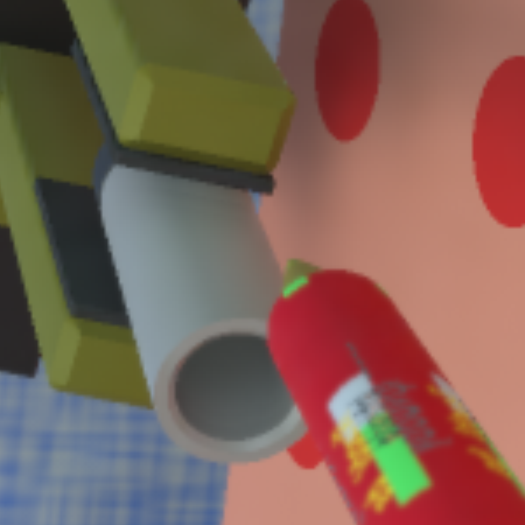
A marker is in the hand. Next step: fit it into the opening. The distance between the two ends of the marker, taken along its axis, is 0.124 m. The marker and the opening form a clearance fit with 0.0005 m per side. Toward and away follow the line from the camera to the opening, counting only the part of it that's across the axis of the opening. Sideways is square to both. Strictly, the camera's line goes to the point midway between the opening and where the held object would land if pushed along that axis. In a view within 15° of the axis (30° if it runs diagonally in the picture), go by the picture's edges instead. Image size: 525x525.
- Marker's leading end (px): (292, 263)
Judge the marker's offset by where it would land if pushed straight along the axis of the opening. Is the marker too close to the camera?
Yes.
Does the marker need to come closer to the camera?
No.
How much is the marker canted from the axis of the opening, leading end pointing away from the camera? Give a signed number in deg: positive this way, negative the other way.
11
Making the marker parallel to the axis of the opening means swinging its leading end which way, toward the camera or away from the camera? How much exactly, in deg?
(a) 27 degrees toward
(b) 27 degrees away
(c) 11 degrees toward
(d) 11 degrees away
c
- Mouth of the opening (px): (238, 392)
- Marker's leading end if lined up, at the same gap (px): (240, 398)
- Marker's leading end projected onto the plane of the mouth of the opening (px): (290, 258)
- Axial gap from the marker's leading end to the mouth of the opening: 1.2 mm
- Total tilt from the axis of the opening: 12 degrees
